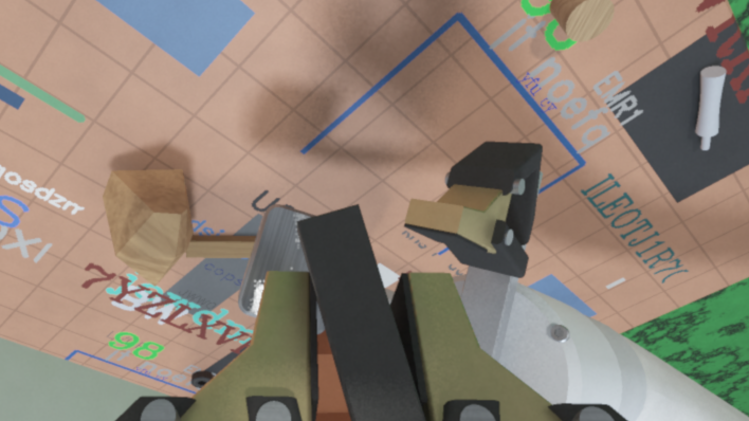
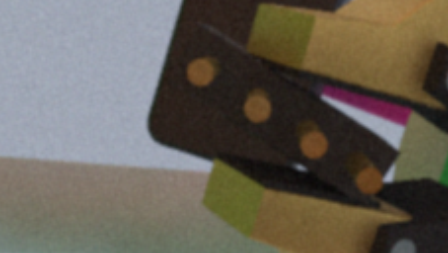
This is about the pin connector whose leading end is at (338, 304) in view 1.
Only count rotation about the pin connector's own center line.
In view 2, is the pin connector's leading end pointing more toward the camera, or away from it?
Toward

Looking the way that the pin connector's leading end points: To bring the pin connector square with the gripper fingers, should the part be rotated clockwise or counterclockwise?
Clockwise

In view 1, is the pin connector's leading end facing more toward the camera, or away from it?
Away
